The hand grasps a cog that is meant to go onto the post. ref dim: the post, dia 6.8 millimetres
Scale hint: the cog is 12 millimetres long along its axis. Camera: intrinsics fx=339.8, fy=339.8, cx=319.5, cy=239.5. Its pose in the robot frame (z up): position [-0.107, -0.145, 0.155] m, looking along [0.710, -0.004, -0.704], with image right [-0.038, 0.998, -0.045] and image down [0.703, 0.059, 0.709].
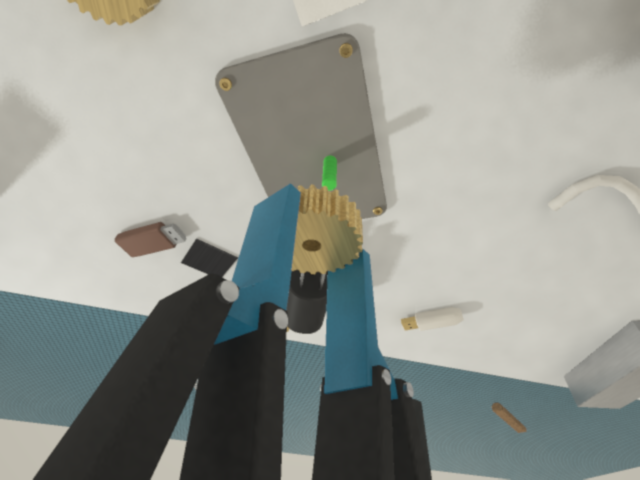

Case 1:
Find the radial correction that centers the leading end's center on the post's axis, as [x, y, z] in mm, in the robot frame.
[4.5, 5.6, 0.0]
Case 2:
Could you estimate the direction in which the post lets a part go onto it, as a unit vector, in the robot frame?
[0.00, 0.00, -1.00]
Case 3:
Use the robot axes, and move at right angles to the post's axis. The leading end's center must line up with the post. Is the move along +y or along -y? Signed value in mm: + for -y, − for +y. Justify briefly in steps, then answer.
Move right ≈ 5.7 mm, along [0.01, 1.00, 0.00]
Move to the far side ≈ 4.4 mm, along [1.00, -0.01, 0.00]
y: 5.7 × 1.0 + 4.4 × -0.01 = 5.7 mm
Answer: -5.7
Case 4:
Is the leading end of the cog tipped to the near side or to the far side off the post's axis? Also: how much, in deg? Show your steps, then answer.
Leading end at (313, 221)
10 mm back along its center line: (312, 240)
If it were straight, that would be at (312, 239)
The difference has a component of 1.7 px to the far side
At about 1.88 px/mm, that's 1.7 / 1.88 = 0.9 mm
Its tail end leans asin(0.9 / 10) = 5° that way, so its leading end points to the near side
Answer: 5° to the near side
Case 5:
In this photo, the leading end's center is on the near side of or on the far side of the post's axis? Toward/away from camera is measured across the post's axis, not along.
Near side
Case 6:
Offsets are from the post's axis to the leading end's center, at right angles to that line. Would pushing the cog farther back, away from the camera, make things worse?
No
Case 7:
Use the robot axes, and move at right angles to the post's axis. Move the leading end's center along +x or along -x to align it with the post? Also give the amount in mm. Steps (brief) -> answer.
Move right ≈ 5.7 mm, along [0.01, 1.00, 0.00]
Move to the far side ≈ 4.4 mm, along [1.00, -0.01, 0.00]
x: 5.7 × 0.01 + 4.4 × 1.0 = 4.5 mm
Answer: 4.5 mm +x
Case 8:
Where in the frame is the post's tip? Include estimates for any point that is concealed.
(329, 185)
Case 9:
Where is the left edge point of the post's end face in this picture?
(323, 185)
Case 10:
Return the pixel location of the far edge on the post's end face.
(328, 190)
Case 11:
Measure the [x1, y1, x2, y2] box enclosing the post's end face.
[323, 180, 334, 190]
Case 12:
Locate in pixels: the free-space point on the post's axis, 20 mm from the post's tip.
(328, 213)
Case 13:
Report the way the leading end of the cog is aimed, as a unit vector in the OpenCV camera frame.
[0.04, -0.77, 0.64]
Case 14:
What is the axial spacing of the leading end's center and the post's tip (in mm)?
30.3
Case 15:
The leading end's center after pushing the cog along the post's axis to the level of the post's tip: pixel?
(317, 176)
